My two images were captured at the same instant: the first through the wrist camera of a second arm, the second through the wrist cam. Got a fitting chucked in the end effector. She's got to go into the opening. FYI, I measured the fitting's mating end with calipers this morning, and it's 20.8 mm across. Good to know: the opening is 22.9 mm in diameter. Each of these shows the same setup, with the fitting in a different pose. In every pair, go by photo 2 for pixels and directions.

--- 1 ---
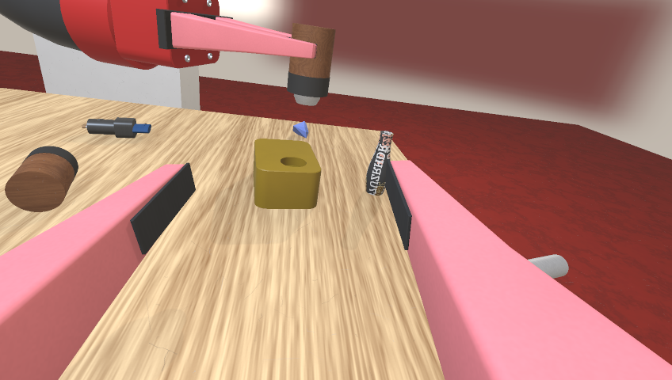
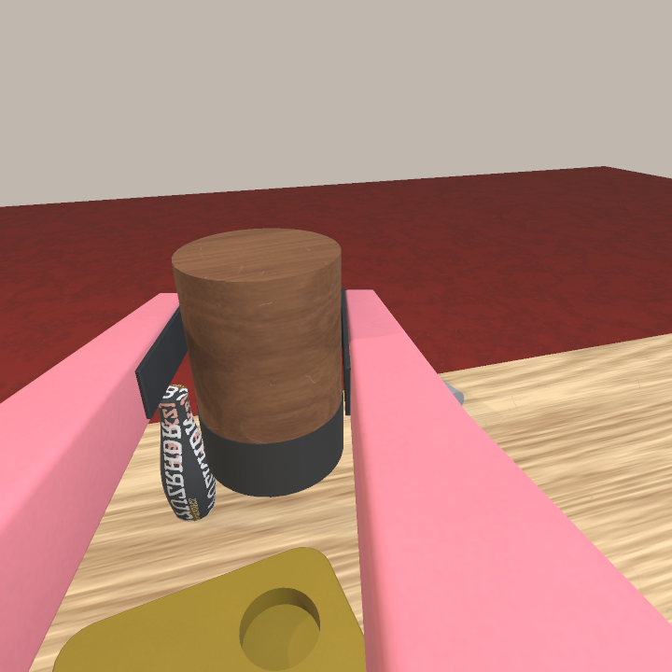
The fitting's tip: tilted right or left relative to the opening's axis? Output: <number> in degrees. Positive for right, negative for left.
0

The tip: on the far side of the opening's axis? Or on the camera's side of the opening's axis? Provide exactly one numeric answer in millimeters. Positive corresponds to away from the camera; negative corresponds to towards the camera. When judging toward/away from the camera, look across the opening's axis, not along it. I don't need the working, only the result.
6

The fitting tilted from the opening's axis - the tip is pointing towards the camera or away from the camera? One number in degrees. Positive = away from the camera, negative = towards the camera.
0

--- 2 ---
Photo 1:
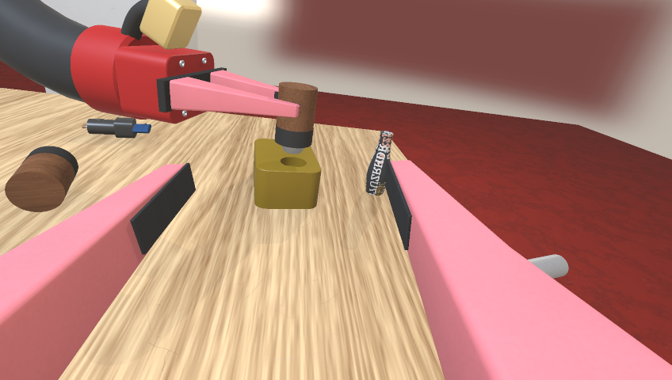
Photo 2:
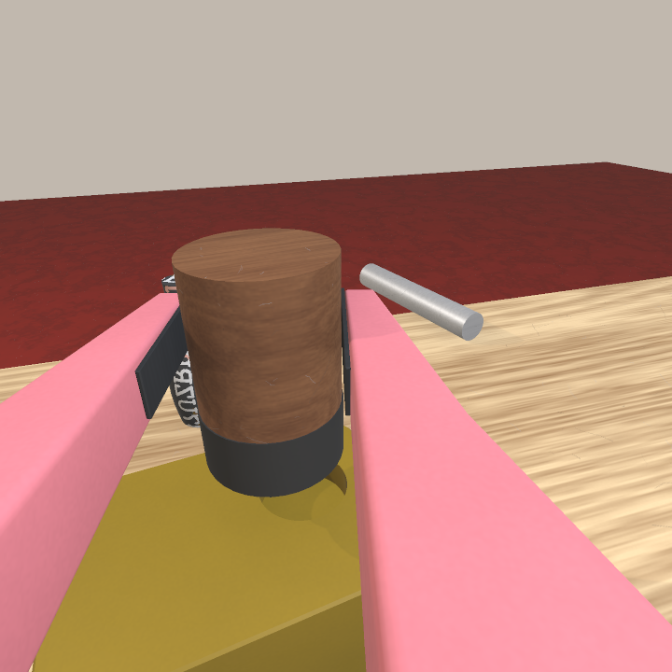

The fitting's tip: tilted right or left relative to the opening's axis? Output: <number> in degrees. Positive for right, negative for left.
0

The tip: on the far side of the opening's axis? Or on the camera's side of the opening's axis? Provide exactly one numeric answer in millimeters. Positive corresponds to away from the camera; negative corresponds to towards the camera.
-2

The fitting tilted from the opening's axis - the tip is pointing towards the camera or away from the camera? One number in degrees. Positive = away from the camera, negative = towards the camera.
0

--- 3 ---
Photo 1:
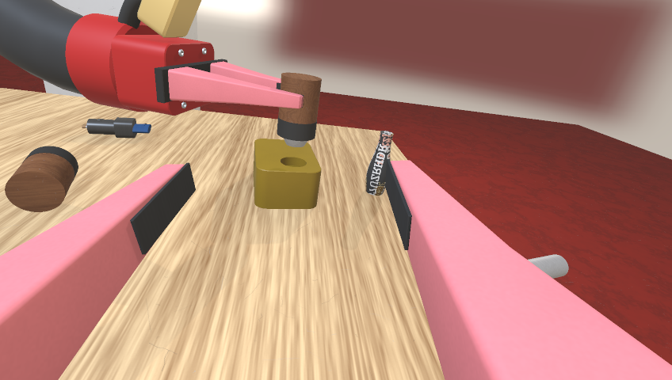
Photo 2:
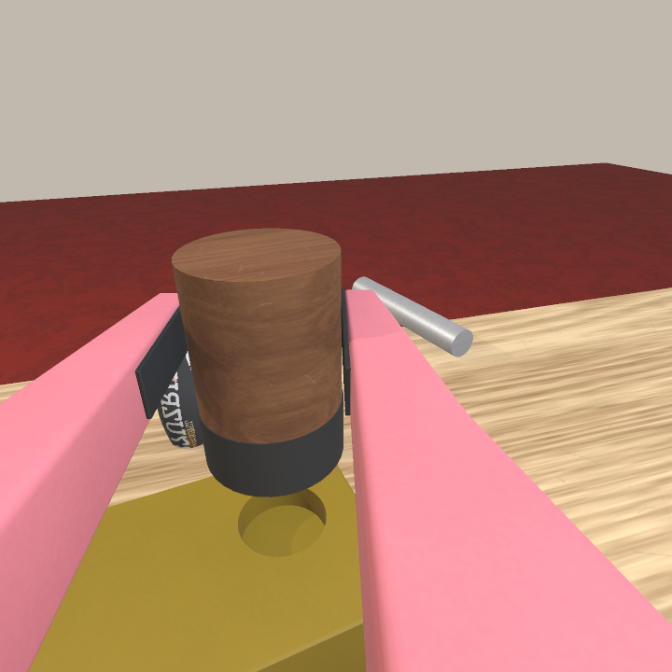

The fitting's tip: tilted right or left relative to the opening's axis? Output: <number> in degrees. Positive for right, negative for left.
0

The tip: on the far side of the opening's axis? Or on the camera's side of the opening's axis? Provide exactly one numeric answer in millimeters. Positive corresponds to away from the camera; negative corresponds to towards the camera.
0

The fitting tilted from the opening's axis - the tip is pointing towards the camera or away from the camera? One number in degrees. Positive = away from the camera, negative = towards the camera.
0
